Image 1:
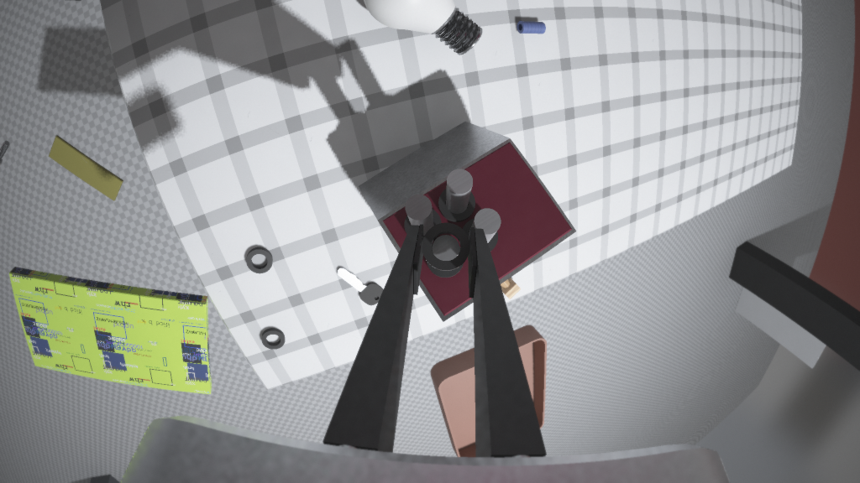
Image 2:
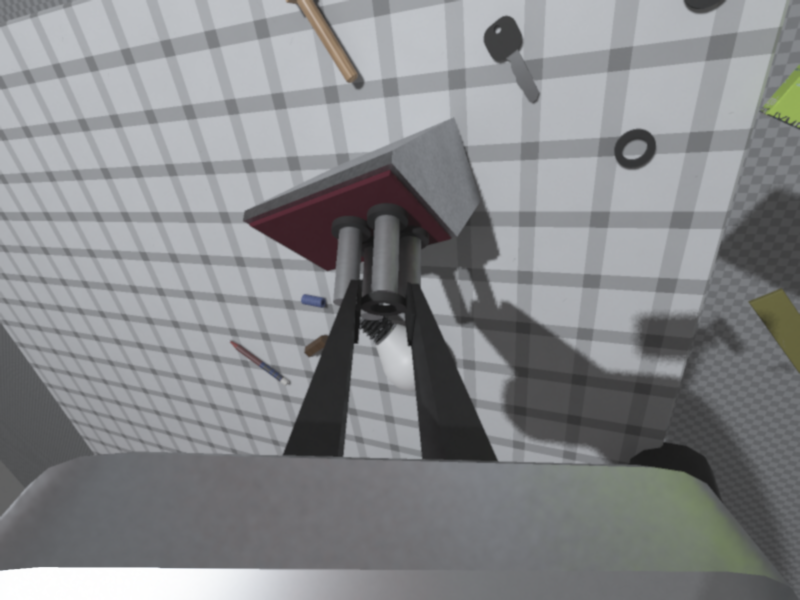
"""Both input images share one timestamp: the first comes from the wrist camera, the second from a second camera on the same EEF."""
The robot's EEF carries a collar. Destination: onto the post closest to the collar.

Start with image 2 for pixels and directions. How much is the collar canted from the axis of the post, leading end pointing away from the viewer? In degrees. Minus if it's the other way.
0
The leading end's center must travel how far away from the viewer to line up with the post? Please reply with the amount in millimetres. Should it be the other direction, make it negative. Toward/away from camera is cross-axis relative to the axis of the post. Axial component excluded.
0.0
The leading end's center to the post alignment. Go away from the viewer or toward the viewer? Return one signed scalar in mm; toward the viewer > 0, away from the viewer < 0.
0.0
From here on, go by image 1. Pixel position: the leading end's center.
[446, 247]
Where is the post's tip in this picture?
[445, 248]
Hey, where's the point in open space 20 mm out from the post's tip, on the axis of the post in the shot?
[446, 241]
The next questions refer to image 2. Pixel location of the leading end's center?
[384, 299]
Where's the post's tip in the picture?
[384, 294]
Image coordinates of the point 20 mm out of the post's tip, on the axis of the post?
[382, 335]
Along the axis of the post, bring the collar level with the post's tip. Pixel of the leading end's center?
[384, 294]
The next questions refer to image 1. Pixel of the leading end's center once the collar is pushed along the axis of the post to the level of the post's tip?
[445, 248]
